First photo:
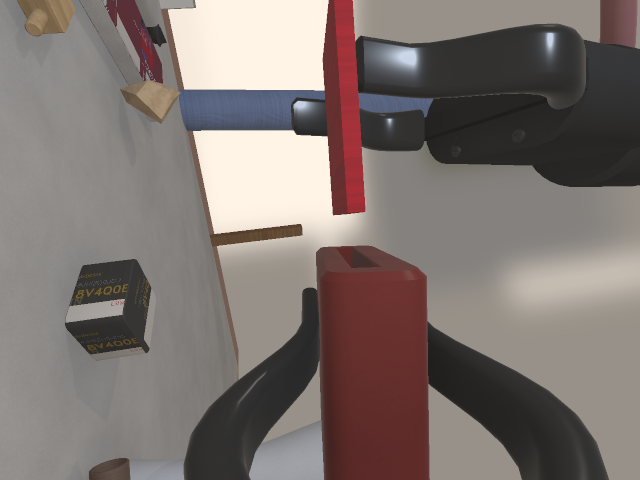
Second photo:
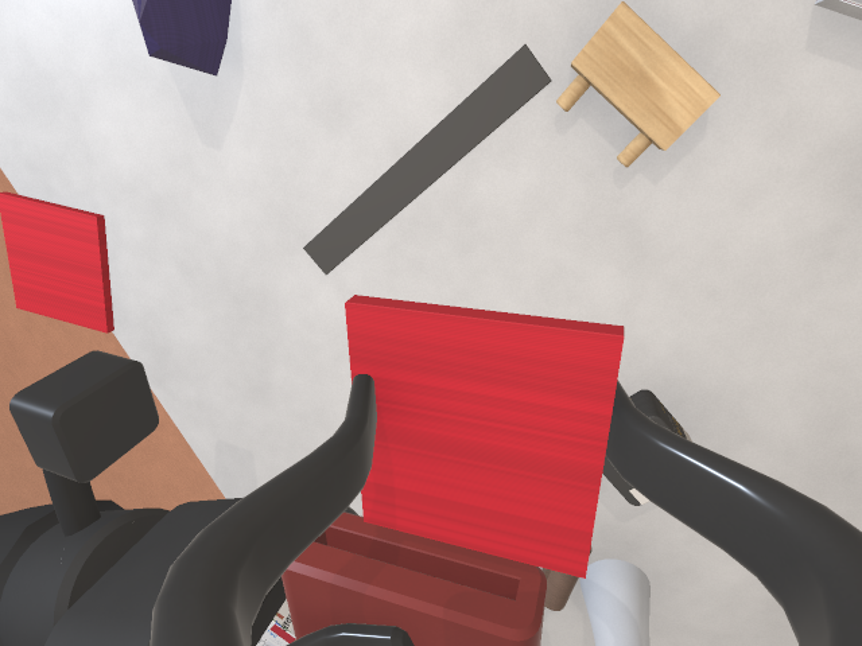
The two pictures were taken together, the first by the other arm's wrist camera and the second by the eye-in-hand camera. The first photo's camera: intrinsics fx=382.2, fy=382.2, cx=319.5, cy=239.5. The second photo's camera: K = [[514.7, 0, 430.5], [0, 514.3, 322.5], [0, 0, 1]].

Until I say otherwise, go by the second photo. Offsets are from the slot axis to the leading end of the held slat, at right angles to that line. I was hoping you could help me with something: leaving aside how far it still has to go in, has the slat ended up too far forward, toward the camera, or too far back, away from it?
forward
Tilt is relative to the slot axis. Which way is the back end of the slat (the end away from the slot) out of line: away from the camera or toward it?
Away from the camera
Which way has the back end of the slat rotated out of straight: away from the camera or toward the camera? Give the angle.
Away from the camera, 2.0°
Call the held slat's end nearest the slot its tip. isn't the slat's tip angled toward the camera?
yes
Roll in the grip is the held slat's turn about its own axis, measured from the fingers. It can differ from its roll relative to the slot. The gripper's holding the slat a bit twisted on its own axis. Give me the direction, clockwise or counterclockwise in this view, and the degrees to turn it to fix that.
Counterclockwise, 19.9°
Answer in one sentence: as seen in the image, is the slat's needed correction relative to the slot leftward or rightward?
Its needed correction is leftward.
